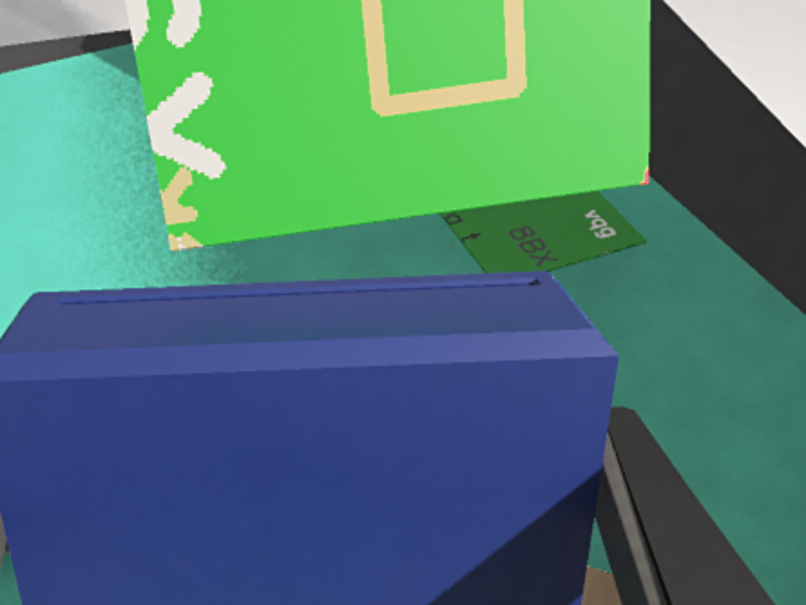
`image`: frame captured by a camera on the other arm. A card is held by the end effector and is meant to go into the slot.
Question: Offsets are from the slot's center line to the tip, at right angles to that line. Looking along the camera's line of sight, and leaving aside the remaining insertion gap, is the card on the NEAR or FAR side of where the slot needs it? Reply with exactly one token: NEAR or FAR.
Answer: FAR
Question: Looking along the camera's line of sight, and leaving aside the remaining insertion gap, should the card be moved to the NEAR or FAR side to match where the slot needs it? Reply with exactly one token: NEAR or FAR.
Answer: NEAR
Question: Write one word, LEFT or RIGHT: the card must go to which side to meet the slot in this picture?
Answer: LEFT
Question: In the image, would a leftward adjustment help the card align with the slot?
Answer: Yes
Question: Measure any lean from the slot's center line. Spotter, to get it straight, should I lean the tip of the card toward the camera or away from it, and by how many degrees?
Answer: Away from the camera, 8°
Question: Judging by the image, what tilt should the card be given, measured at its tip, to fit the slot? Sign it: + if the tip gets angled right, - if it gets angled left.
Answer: -6°
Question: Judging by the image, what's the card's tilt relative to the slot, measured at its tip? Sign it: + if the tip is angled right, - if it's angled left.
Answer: 6°
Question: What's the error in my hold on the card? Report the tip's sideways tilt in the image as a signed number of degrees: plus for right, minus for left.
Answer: 6°
